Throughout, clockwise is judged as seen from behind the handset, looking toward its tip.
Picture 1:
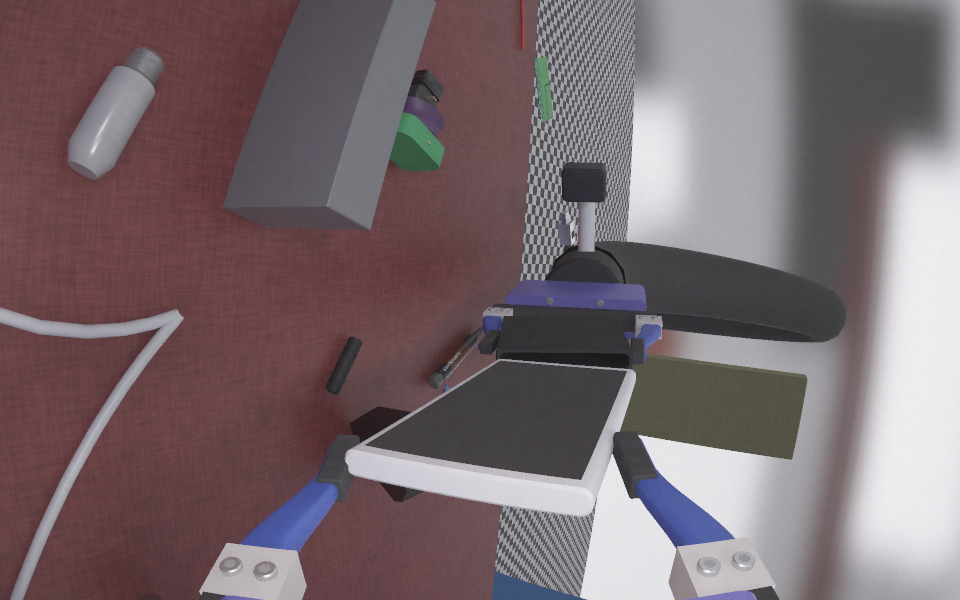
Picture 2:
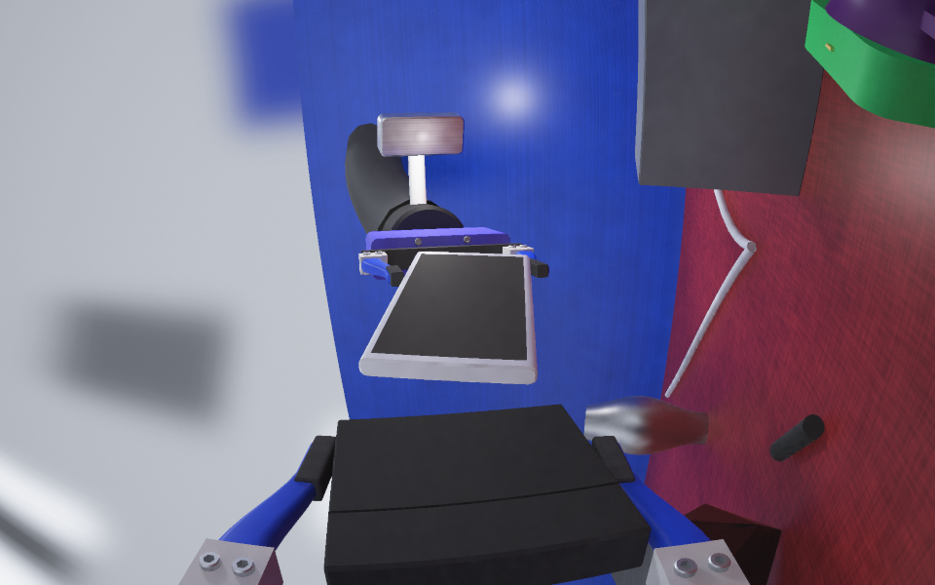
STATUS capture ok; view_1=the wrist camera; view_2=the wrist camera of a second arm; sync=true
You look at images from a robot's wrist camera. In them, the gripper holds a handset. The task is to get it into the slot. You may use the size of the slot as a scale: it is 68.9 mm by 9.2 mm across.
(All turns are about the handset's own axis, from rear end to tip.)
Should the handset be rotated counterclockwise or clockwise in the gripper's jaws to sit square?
counterclockwise
